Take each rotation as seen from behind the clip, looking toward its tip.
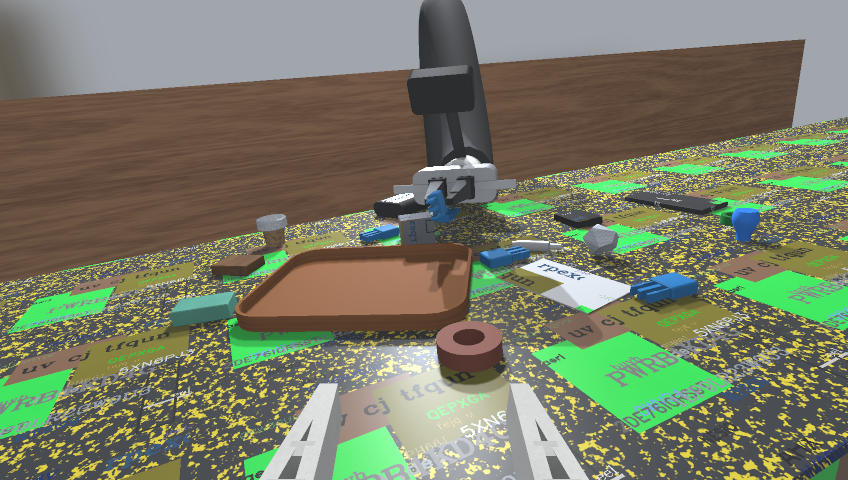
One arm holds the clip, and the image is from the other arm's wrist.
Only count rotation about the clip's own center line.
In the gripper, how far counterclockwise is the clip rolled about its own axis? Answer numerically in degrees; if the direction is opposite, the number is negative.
-15
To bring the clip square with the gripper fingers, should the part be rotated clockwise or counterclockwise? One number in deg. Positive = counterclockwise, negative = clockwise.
15
